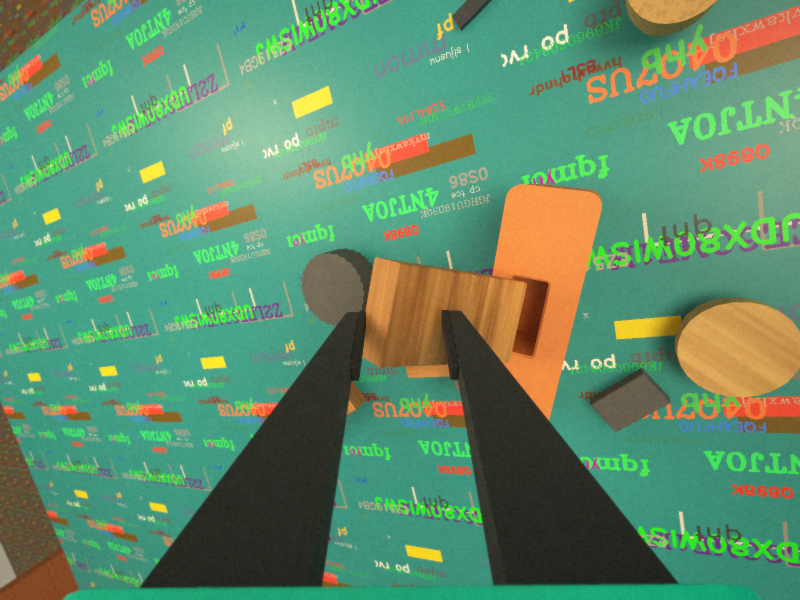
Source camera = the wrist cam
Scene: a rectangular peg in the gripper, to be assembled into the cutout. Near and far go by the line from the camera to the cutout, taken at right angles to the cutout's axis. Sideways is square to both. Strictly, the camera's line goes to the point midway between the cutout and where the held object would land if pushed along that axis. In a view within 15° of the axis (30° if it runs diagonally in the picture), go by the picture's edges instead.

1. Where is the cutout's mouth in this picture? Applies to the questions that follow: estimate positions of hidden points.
x=522, y=317
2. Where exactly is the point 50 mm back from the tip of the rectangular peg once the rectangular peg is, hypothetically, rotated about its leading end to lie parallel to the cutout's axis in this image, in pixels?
x=474, y=363
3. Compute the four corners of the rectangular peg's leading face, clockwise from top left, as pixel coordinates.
x=499, y=276, x=527, y=282, x=509, y=363, x=483, y=352
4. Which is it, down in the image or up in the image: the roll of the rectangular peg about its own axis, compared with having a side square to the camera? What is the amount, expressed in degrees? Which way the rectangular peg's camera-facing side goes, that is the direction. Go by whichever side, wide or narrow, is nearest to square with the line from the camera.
down, 11°
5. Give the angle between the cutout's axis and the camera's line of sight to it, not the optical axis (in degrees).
19°
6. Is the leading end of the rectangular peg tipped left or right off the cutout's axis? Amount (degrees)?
right, 32°
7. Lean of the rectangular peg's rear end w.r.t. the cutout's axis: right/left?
left
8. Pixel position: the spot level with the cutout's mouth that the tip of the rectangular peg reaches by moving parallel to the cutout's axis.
x=508, y=313
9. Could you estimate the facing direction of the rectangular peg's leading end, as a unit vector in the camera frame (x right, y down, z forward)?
[0.79, 0.07, 0.61]
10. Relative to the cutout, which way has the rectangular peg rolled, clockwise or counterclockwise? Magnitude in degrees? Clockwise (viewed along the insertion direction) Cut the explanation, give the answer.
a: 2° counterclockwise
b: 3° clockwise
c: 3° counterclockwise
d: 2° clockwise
c
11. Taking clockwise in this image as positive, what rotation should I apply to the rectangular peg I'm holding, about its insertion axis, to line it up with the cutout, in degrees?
+3°
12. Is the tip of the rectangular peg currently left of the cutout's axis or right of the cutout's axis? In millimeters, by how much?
left, 6.3 mm
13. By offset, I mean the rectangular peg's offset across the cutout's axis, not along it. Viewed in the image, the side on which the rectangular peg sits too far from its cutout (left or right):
Left
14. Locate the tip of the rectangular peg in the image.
x=504, y=319
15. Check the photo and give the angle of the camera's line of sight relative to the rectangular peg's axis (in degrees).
38°
